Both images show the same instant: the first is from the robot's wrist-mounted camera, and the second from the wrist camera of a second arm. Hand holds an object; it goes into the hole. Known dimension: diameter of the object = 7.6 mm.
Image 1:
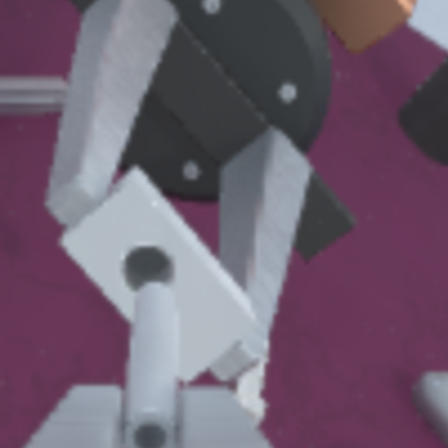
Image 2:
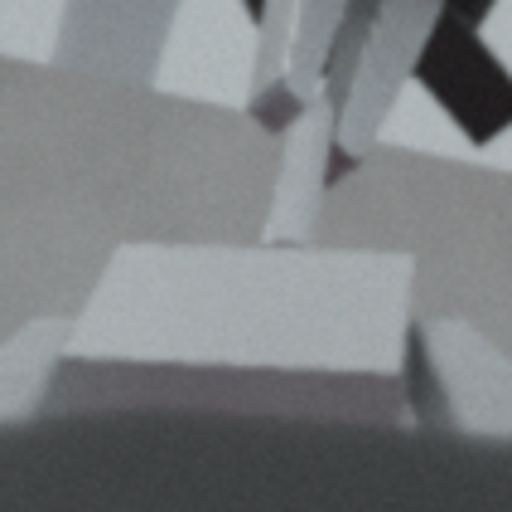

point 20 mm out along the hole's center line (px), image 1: (144, 290)
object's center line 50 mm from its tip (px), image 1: (151, 396)
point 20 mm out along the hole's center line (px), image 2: (312, 244)
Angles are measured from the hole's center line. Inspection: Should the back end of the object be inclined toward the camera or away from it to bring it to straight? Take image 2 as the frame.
The back end should be inclined 3° toward the camera.
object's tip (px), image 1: (155, 302)
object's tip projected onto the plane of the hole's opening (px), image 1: (155, 286)
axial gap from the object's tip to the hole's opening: 15.4 mm
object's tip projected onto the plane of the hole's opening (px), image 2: (268, 318)
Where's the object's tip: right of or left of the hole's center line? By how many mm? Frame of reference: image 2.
left, 3.3 mm
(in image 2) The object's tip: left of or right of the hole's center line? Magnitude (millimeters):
left, 3.3 mm
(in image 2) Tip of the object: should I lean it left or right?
Left.
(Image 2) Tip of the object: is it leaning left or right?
Right.
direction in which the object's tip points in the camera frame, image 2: [-0.11, 0.47, -0.87]
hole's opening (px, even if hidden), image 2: (294, 314)
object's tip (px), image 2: (284, 263)
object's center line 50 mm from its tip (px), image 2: (308, 142)
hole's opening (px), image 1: (146, 270)
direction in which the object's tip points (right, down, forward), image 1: [-0.01, -0.36, 0.93]
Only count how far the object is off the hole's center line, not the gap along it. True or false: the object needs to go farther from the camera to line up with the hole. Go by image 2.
False
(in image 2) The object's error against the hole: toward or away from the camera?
Away
